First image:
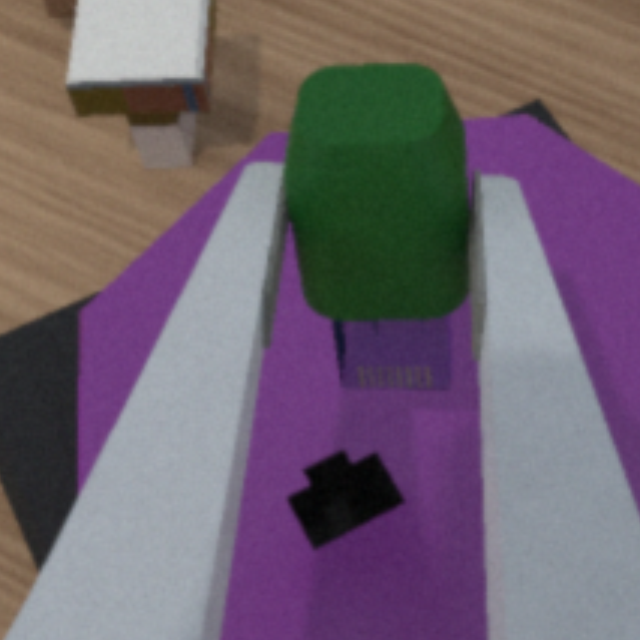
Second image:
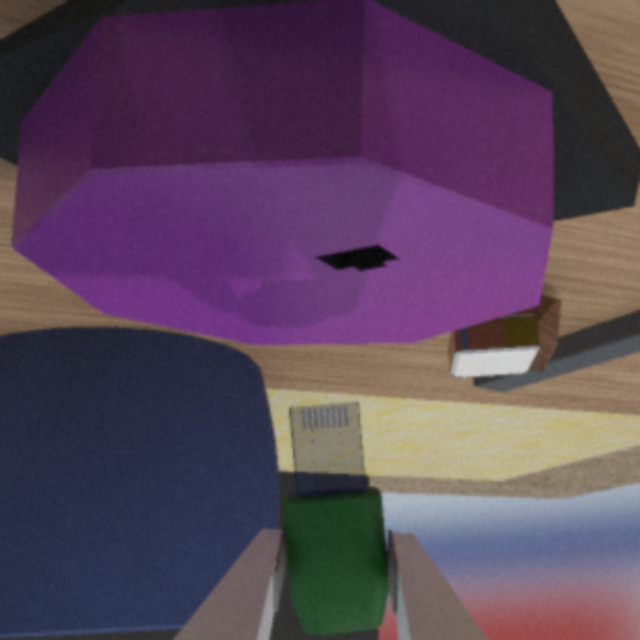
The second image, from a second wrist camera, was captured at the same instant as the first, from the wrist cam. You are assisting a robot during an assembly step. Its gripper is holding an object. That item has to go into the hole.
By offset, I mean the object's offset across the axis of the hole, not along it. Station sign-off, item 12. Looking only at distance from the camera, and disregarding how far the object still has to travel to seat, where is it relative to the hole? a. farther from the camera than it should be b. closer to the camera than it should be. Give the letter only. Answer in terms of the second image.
a
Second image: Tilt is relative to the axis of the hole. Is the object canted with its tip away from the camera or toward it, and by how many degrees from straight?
Tip toward the camera, 11°
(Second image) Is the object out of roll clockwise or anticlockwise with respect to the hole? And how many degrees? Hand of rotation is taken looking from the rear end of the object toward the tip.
Clockwise, 32°
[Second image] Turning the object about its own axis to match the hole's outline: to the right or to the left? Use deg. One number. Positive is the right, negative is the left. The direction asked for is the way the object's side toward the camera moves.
-32
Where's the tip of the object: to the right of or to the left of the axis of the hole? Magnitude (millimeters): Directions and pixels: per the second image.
Left, 5 mm
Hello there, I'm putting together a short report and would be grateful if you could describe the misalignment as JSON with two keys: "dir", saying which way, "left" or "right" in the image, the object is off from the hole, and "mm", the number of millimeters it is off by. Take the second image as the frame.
{"dir": "left", "mm": 5}
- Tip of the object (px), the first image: (397, 365)
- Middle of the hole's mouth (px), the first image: (345, 500)
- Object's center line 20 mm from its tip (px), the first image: (384, 237)
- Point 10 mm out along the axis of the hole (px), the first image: (347, 466)
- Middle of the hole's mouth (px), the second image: (357, 257)
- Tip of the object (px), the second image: (323, 404)
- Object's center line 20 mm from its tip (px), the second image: (334, 521)
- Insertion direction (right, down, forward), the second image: [0.03, -0.99, 0.15]
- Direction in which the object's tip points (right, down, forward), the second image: [-0.09, -0.99, -0.05]
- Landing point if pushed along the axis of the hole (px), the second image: (328, 269)
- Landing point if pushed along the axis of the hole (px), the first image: (389, 455)
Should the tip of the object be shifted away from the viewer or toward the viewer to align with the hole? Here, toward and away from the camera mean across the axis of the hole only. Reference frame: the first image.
Toward
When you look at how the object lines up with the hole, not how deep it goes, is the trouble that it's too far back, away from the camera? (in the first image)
Yes
